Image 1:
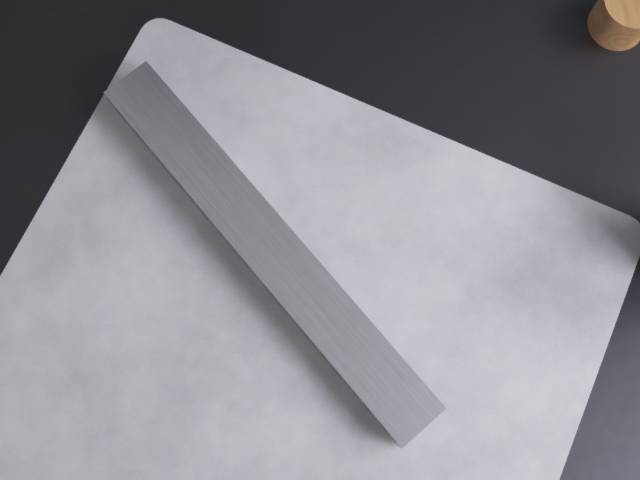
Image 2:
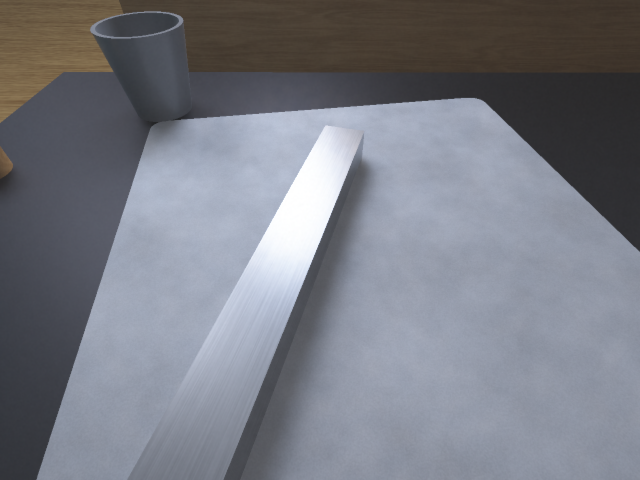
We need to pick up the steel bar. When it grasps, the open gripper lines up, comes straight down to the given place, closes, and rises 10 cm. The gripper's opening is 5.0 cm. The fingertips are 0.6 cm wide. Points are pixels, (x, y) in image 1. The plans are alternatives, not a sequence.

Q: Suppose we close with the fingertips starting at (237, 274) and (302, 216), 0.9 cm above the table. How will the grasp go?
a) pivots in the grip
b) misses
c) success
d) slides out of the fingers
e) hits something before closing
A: c

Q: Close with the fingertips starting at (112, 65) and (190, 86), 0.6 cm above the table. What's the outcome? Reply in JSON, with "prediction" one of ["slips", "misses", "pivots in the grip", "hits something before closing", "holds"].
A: {"prediction": "slips"}

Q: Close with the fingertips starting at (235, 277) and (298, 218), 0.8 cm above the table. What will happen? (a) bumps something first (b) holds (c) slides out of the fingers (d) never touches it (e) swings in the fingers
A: b

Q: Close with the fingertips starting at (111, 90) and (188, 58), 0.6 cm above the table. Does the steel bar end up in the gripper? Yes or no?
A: No

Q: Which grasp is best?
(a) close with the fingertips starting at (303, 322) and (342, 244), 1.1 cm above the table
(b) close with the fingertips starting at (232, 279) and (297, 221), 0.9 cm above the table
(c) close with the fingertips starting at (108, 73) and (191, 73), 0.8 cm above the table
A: (b)
